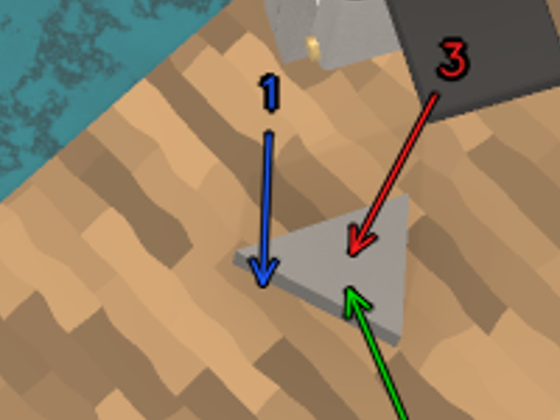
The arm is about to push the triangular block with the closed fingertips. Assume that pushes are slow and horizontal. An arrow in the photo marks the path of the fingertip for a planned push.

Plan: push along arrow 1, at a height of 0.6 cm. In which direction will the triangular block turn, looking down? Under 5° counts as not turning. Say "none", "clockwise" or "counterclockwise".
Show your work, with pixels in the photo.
The push goes from [268, 134] to [262, 283].
In the photo, it goes mostly down.
The center of mass is at [346, 266].
The push's line passes left of the center of mass.
Pushing down, left of the center of mass, turns it counterclockwise.
Answer: counterclockwise
